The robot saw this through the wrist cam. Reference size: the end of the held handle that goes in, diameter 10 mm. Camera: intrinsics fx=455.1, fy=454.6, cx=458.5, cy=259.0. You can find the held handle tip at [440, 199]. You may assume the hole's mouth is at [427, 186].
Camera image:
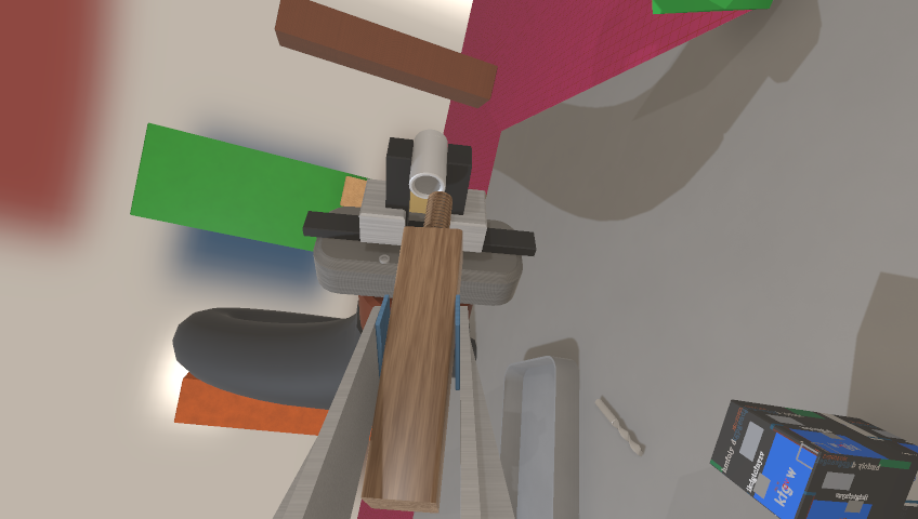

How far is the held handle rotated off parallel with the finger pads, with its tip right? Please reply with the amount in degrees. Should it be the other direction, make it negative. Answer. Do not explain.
4
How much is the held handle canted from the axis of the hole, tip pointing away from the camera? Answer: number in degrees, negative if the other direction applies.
-1
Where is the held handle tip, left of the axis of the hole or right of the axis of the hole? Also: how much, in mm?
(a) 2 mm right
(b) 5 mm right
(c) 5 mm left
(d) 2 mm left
b
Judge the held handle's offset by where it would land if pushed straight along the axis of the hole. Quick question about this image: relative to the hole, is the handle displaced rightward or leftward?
It's displaced rightward.
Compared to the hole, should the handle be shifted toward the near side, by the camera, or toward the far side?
Toward the far side, 4 mm.
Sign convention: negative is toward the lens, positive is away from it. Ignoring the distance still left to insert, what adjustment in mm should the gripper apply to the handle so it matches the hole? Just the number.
4
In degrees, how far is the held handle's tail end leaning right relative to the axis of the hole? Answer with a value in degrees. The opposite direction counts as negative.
-3
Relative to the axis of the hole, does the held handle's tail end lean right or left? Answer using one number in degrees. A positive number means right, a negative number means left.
-3
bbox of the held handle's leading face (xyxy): [428, 190, 452, 207]
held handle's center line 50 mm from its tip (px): [426, 311]
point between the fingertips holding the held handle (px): [423, 325]
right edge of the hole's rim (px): [440, 187]
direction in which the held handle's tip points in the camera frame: [0.07, -0.81, 0.59]
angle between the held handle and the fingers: 32°
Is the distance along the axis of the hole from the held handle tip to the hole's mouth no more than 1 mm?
no
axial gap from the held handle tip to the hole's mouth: 10 mm
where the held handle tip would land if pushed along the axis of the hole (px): [441, 180]
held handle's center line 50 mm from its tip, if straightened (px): [433, 311]
